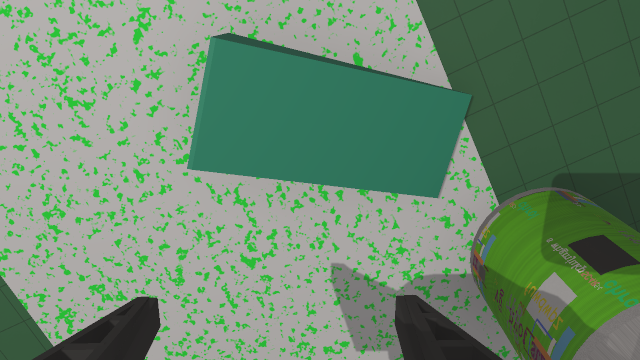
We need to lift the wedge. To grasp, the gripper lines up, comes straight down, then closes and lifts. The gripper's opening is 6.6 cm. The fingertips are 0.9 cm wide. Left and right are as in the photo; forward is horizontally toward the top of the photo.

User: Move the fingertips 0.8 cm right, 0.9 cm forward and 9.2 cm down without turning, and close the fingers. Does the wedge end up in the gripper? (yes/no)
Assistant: no

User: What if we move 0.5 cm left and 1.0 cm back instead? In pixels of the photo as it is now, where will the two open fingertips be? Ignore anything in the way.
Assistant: (143, 341) and (374, 339)
